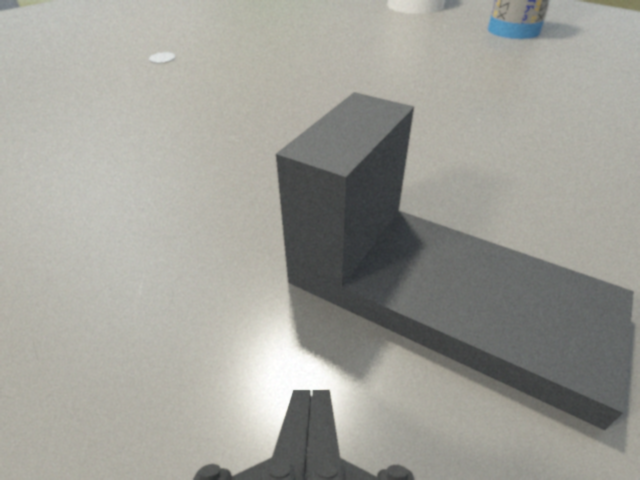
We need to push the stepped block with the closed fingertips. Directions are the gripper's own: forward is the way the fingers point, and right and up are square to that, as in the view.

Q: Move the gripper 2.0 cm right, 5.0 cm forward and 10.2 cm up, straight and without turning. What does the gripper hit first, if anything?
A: The stepped block

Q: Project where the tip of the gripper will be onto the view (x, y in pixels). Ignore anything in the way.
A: (359, 132)

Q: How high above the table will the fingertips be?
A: 5.6 cm

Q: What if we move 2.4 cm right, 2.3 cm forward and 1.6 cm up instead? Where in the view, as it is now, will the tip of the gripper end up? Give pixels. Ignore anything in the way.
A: (374, 346)
